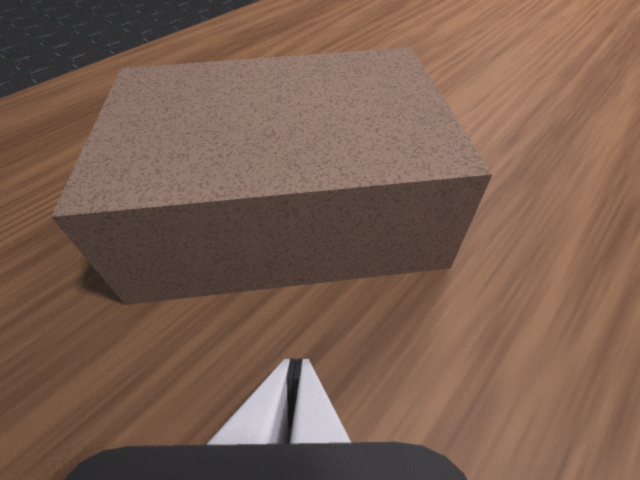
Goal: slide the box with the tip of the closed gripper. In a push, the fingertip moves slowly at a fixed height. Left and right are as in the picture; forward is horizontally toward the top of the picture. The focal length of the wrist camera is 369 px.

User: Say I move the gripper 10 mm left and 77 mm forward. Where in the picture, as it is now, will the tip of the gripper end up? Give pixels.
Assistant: (283, 223)

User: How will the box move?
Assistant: It slides along with almost no turn.
